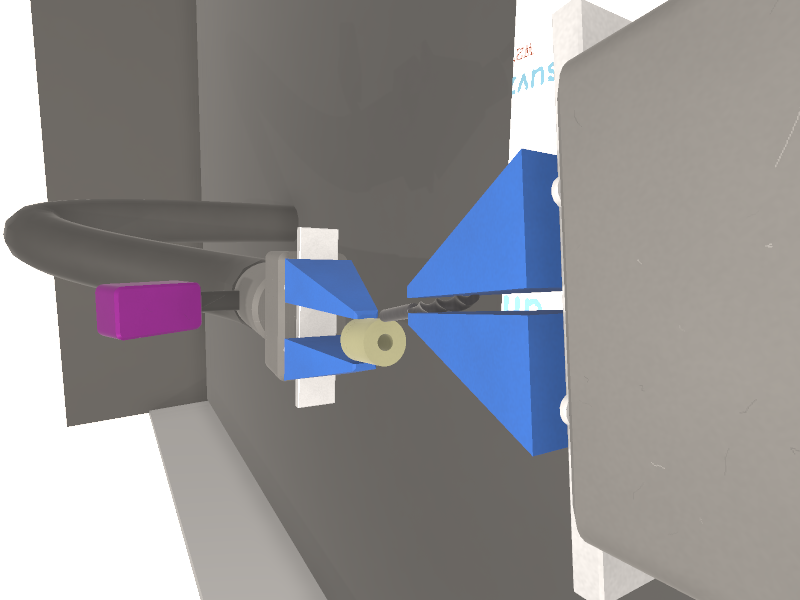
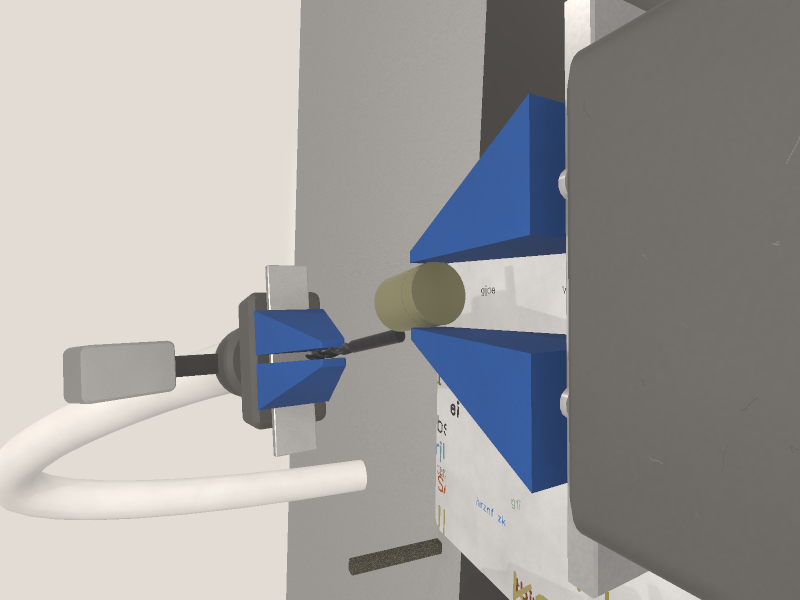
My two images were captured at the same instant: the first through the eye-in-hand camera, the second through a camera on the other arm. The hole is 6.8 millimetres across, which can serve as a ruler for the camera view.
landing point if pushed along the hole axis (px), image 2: (401,334)
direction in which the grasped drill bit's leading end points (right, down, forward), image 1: [-0.35, 0.09, 0.93]

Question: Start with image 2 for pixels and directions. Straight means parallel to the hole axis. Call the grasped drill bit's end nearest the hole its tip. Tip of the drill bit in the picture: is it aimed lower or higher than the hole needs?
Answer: higher

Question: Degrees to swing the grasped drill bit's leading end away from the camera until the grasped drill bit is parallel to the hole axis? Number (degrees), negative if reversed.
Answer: -9

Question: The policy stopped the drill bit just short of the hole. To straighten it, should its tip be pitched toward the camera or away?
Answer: Its tip should be pitched toward the camera.
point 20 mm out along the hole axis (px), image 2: (374,310)
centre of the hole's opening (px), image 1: (385,342)
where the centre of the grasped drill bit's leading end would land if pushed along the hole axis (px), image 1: (383,315)
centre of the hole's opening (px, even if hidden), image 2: (399,303)
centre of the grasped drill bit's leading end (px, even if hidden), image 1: (384,315)

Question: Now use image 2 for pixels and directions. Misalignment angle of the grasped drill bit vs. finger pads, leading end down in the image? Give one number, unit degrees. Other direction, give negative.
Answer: -4
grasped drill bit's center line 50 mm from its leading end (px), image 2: (329,352)

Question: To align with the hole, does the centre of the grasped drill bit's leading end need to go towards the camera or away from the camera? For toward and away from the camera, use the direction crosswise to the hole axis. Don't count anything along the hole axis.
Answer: away

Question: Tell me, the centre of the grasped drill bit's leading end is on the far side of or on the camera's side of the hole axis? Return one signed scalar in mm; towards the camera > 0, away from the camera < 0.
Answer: 1.8
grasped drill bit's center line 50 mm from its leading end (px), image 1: (439,305)

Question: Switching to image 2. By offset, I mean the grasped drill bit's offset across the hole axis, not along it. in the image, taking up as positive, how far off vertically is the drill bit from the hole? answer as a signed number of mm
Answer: -10.3 mm

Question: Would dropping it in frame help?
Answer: No
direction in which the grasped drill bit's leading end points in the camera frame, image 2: [0.59, -0.21, -0.78]
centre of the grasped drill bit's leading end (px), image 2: (400,335)

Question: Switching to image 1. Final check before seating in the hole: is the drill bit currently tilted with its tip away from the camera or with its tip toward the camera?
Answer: It is tilted with its tip 9° away from the camera.

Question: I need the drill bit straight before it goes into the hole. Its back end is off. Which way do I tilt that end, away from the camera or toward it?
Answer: Away from the camera.
